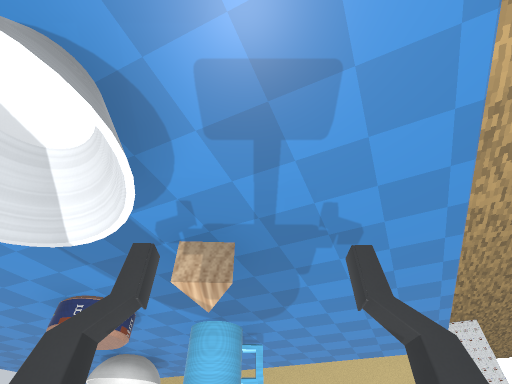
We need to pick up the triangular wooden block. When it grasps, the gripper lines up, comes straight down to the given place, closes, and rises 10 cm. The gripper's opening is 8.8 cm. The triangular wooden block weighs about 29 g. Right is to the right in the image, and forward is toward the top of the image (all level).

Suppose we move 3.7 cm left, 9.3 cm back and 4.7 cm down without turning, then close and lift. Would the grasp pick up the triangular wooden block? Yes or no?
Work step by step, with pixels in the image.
Open fingertips: (155, 260) and (263, 261)
Their height above the table: 1.1 cm
Way in: clear.
The fingers overlap it by 2.4 cm from their tips.
Width at the pads: 4.0 cm
Once gripped, the pads press on it about 20° from head-on.
Weight: about 29 g
Center of mass: (206, 273), 1.0 cm horizontally from the middle of where it's gripped
The pads can hold that.
Answer: Yes
